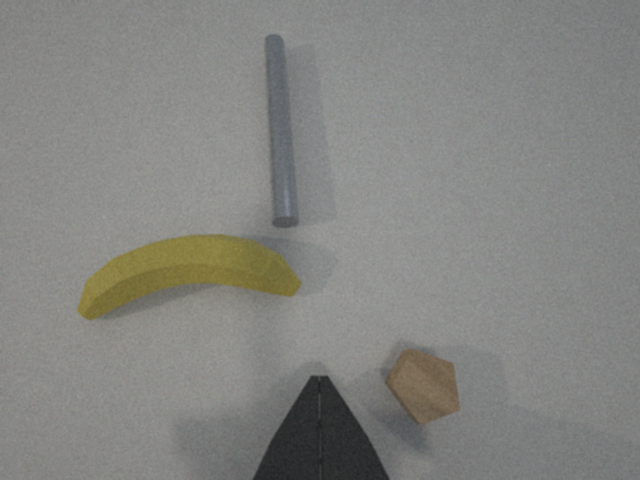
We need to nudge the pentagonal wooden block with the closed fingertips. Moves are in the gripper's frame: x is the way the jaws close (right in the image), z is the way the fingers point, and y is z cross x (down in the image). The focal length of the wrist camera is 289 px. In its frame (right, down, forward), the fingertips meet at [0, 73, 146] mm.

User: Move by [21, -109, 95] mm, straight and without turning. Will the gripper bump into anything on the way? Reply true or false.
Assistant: false

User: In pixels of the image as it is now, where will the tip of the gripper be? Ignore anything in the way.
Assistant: [348, 144]

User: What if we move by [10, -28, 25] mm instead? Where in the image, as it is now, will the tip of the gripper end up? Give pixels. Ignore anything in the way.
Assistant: [336, 306]

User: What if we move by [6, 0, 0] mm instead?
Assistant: [331, 383]

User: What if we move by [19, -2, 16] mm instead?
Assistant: [352, 356]
